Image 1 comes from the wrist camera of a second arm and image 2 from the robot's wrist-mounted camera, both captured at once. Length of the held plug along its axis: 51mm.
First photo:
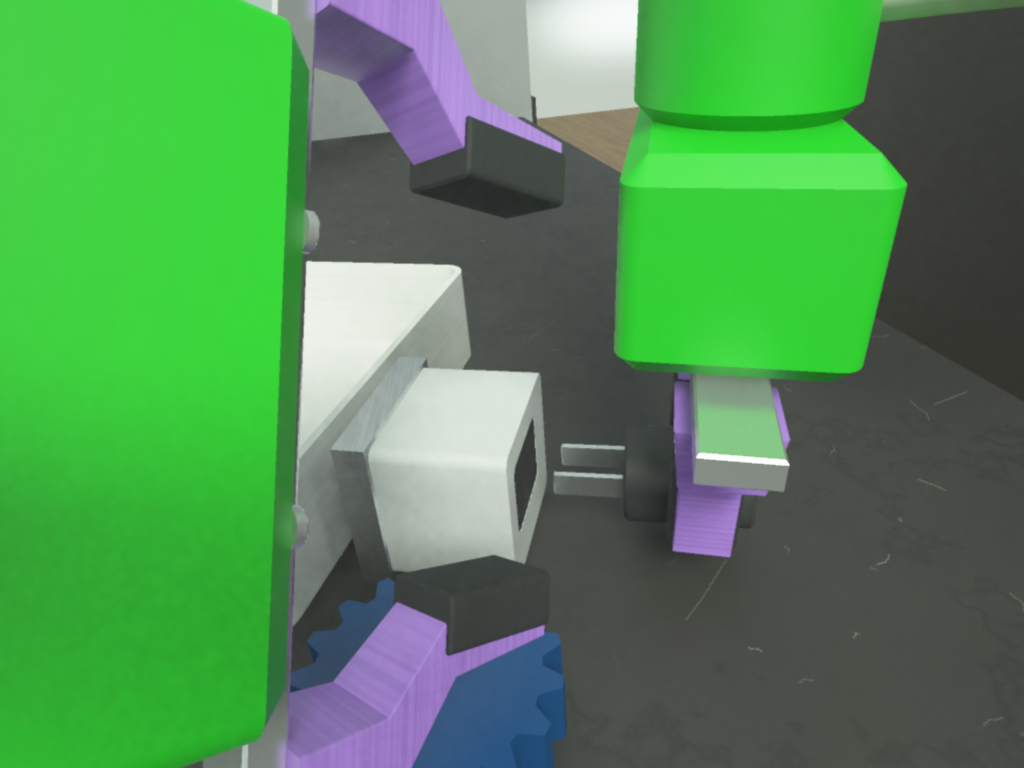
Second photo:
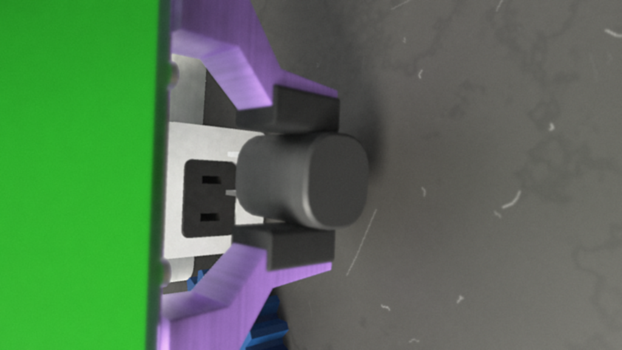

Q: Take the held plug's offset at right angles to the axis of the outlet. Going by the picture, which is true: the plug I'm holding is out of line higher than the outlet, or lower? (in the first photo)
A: higher
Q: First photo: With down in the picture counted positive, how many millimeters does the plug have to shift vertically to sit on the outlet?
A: 1.9 mm
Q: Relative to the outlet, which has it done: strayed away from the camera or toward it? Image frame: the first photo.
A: away
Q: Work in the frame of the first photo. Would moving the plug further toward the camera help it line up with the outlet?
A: Yes
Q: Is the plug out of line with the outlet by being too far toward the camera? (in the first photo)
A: No
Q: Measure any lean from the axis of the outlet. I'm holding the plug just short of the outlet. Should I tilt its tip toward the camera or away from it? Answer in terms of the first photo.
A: Toward the camera.
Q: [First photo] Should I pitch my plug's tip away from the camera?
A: No.
